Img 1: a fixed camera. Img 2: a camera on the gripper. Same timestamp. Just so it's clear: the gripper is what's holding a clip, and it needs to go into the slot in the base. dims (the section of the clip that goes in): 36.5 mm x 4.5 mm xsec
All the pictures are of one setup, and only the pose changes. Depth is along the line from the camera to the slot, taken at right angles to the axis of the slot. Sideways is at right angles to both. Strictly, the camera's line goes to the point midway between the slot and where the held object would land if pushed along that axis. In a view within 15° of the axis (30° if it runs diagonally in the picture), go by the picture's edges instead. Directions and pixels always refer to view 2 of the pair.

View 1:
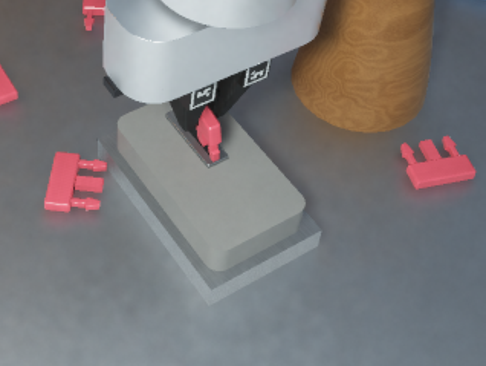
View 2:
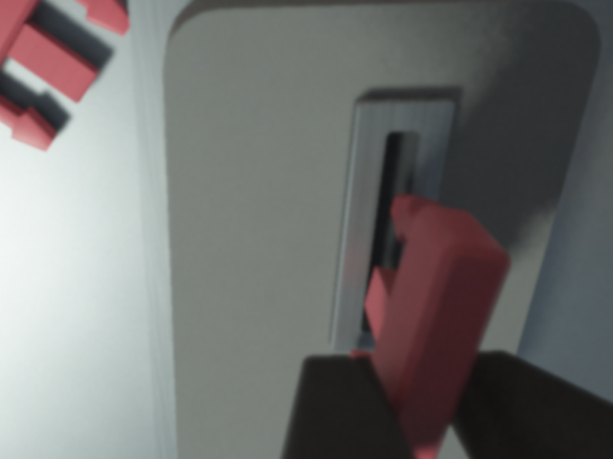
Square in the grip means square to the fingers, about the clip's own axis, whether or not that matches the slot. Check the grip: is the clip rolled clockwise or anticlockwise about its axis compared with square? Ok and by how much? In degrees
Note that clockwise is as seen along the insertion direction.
10° clockwise
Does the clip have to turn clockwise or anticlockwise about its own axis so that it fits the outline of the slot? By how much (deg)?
9° anticlockwise
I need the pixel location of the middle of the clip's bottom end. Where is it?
[383, 287]
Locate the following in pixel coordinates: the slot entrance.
[387, 239]
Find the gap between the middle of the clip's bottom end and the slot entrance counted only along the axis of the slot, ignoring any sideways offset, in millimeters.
1.8

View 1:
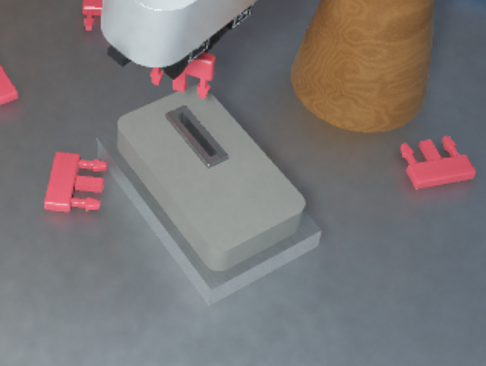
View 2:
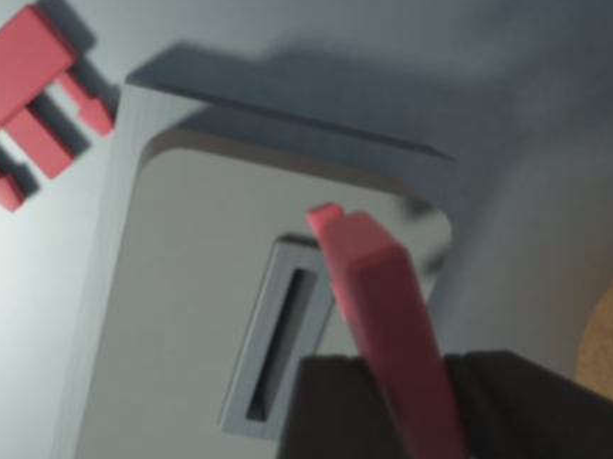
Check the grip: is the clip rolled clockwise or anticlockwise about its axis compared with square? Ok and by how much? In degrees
21° anticlockwise
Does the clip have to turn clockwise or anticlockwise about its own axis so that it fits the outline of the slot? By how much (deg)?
36° clockwise
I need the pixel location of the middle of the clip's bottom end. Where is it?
[347, 291]
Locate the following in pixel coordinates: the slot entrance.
[279, 349]
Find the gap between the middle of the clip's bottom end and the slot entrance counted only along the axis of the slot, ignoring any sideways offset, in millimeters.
17.0

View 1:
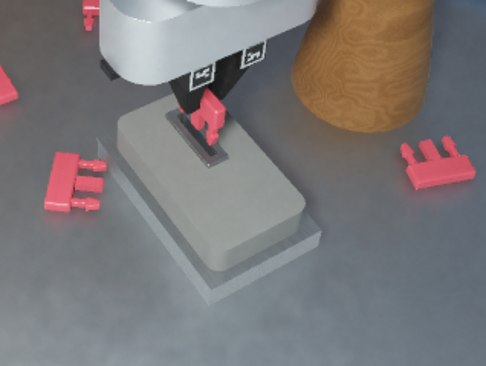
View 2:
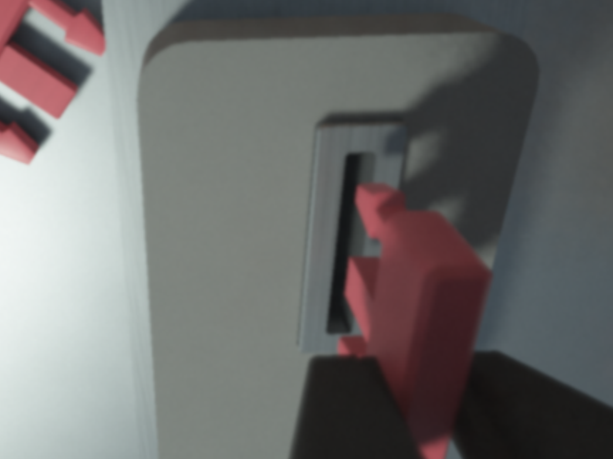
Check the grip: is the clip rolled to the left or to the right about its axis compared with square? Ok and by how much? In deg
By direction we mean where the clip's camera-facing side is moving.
0°
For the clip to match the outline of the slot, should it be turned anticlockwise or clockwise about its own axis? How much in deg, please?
0°
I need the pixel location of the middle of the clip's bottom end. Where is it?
[360, 273]
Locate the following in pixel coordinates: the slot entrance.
[348, 250]
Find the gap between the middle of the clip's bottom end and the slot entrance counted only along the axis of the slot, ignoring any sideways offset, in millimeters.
7.8

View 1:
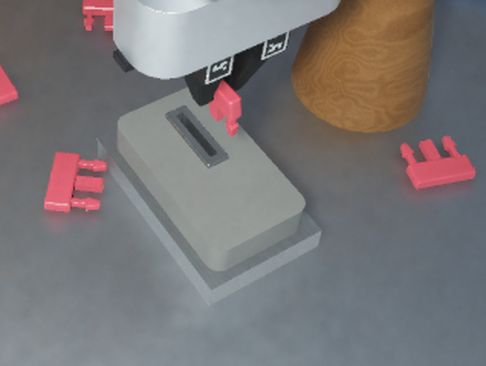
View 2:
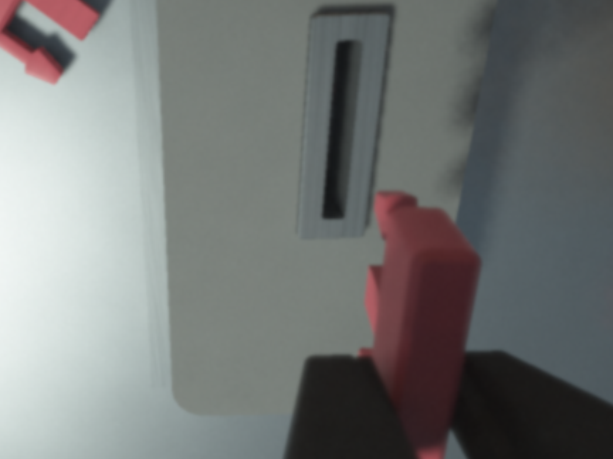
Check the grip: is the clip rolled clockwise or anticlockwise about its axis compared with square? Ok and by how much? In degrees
0°
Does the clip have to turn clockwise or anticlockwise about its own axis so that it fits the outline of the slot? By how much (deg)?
0°
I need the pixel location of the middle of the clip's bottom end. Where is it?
[380, 283]
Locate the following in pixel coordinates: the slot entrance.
[340, 135]
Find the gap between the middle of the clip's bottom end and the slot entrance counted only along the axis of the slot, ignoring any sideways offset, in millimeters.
31.4
